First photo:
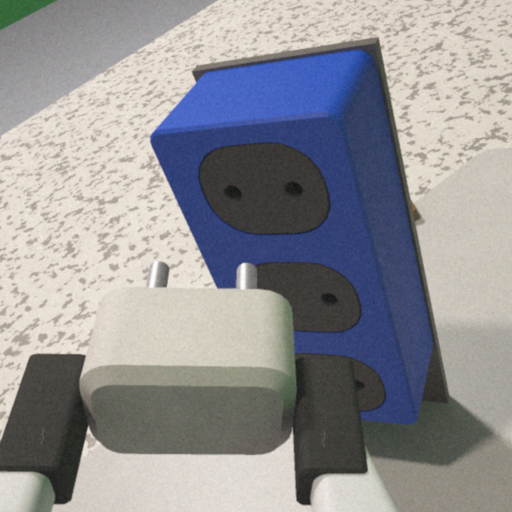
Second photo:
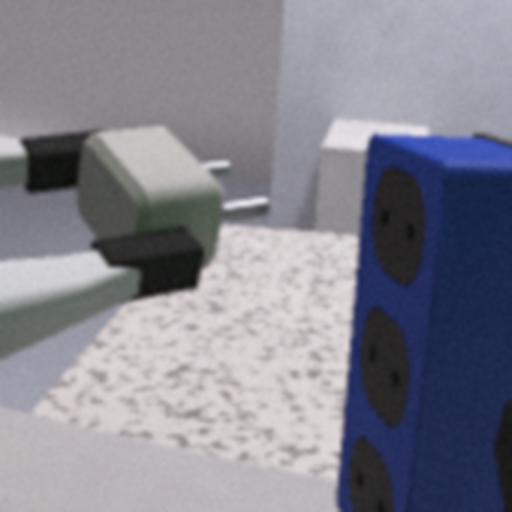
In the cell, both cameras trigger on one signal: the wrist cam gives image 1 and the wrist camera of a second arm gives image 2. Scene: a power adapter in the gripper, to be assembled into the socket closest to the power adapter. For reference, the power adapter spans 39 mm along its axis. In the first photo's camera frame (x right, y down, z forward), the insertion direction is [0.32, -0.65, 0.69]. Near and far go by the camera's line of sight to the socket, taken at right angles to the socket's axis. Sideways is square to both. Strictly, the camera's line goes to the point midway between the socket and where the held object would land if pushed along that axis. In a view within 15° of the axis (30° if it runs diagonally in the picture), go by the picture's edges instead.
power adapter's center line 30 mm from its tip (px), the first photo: (193, 378)
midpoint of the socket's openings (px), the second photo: (396, 225)
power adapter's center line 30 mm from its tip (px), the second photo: (140, 202)
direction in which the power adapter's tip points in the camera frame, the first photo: [-0.02, -0.66, 0.75]
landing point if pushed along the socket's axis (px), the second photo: (408, 190)
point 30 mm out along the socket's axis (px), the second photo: (292, 224)
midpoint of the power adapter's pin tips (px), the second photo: (246, 187)
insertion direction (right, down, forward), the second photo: [0.95, 0.00, 0.31]
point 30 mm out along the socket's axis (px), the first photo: (222, 262)
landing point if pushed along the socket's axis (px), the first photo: (269, 157)

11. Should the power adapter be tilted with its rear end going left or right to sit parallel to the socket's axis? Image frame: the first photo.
left

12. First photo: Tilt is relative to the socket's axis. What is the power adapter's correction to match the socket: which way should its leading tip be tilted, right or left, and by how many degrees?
Right, 17 degrees
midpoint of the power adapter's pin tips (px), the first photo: (203, 267)
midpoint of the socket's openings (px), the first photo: (262, 191)

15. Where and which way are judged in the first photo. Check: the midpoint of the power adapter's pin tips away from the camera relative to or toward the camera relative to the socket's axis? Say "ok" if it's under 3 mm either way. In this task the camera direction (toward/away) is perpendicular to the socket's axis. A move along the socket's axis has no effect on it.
toward

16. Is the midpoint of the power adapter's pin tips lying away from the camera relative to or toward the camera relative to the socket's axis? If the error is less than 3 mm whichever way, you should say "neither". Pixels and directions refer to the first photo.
toward

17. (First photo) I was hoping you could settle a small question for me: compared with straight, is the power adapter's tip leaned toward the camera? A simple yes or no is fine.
No

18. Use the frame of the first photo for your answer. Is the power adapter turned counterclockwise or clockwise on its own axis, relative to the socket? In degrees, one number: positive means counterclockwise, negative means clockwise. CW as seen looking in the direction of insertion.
-20

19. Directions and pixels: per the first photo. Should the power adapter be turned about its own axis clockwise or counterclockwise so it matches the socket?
counterclockwise

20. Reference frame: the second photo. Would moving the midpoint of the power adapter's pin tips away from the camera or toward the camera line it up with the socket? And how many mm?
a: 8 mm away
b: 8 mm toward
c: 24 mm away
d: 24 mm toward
a

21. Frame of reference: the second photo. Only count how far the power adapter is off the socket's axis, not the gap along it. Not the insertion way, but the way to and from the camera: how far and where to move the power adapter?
8 mm farther from the camera
